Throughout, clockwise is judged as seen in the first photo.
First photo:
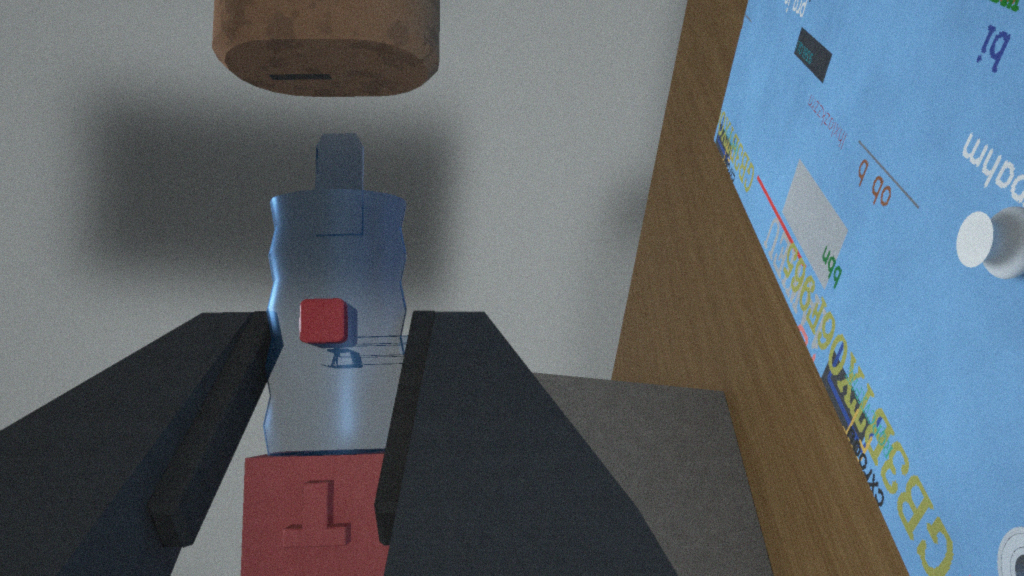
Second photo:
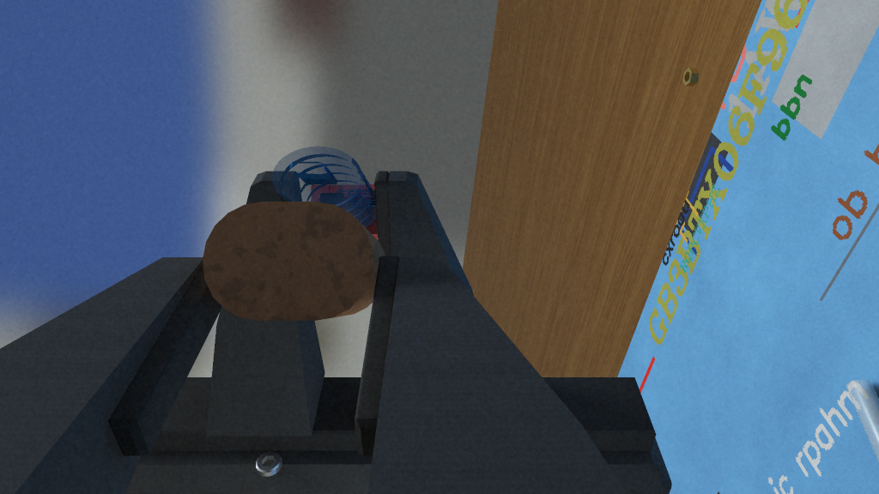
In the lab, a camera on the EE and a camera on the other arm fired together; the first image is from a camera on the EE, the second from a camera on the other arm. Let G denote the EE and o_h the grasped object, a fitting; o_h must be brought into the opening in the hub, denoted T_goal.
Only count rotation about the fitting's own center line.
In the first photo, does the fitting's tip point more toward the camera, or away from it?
Away
